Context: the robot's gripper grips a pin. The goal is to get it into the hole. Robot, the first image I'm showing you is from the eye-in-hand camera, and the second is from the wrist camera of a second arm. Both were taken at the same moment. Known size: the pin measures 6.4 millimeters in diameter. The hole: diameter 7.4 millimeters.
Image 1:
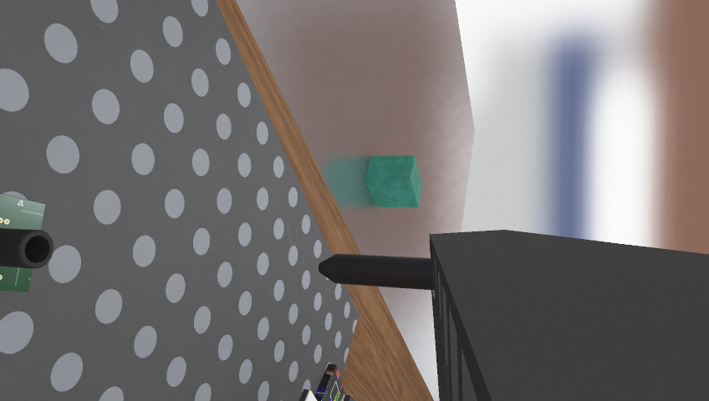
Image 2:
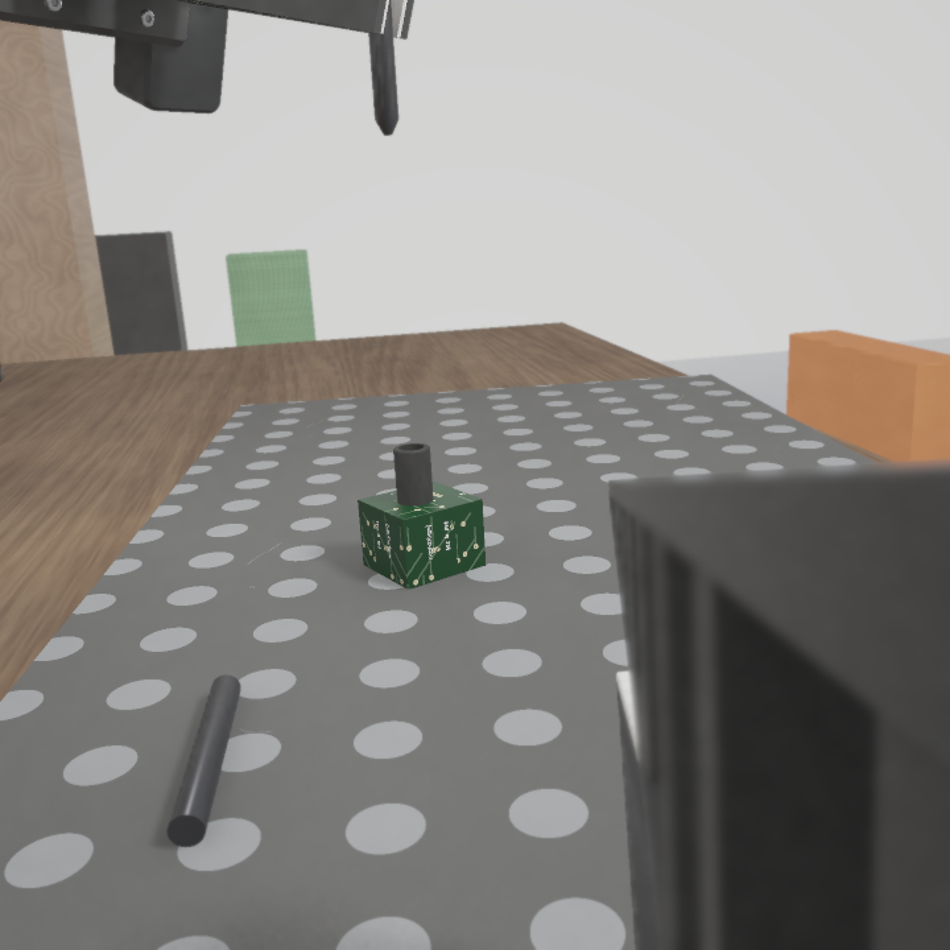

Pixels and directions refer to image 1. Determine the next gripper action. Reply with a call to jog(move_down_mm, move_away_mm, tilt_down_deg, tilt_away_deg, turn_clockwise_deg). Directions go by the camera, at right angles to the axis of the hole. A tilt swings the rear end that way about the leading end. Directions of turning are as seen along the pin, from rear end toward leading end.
jog(-0.1, 0.1, 0, 0, 0)
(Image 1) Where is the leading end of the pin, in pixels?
[320, 267]
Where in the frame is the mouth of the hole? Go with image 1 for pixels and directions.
[37, 249]
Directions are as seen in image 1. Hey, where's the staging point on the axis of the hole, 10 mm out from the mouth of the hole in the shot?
[65, 251]
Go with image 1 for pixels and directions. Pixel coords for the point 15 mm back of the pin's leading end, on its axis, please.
[387, 271]
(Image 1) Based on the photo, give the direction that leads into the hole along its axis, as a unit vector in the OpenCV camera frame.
[-0.94, -0.01, 0.35]
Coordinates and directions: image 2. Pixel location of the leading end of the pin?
[388, 135]
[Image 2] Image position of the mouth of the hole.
[411, 447]
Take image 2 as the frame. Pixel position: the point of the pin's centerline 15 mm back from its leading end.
[383, 73]
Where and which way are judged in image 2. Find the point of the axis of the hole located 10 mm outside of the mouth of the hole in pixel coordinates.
[409, 413]
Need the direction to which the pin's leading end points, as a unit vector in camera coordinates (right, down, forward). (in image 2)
[0.05, 0.96, 0.27]
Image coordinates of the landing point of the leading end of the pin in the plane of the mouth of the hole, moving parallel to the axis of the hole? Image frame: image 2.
[411, 447]
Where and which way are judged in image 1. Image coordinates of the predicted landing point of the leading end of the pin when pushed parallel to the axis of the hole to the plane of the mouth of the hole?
[37, 249]
